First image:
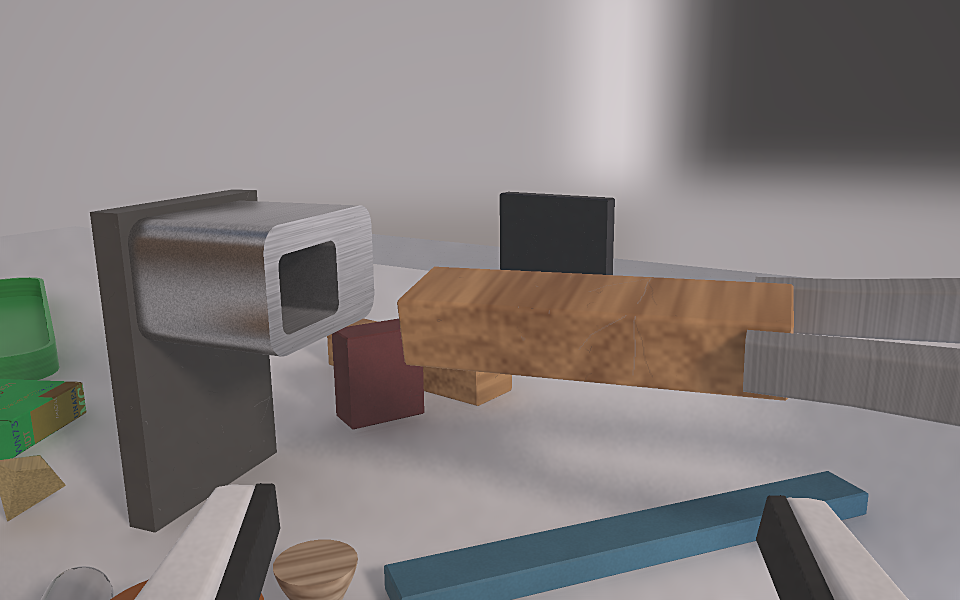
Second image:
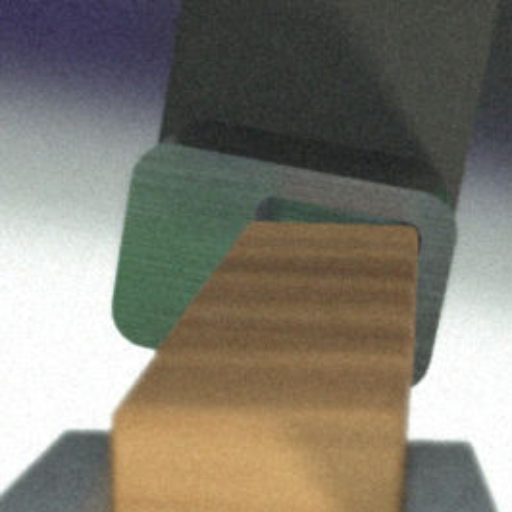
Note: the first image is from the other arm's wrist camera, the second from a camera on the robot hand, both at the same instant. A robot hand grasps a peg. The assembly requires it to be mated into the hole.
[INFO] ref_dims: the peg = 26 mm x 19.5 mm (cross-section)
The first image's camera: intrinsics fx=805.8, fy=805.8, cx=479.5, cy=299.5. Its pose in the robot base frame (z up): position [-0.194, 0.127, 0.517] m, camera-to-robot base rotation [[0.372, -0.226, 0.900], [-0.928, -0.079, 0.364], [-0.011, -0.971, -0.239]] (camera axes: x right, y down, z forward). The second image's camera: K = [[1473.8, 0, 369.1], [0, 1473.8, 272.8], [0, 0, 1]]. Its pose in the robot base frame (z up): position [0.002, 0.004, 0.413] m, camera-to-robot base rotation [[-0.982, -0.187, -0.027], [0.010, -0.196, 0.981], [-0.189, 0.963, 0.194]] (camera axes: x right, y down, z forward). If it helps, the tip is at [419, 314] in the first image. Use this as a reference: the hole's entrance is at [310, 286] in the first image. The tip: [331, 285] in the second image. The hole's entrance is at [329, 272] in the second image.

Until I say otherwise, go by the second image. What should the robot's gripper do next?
Twist the peg 9.6° clockwise, as seen from its rear end. Move the peg 2 mm to the left and 5 mm toward the bottom of the picture. Then guide it straight in.
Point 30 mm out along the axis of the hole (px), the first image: [401, 293]
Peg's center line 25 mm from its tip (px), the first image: [504, 320]
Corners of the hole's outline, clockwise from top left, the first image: [277, 256], [335, 239], [339, 312], [283, 337]
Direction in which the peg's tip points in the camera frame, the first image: [-0.94, -0.06, 0.34]
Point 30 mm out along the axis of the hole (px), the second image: [322, 309]
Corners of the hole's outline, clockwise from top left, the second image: [258, 193], [424, 225], [399, 350], [236, 319]
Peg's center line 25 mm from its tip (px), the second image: [318, 324]
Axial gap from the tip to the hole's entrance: 36 mm
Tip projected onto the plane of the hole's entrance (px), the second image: [338, 244]
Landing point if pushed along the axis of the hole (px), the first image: [310, 303]
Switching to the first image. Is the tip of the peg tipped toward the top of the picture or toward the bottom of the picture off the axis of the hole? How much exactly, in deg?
Down, 1.2°
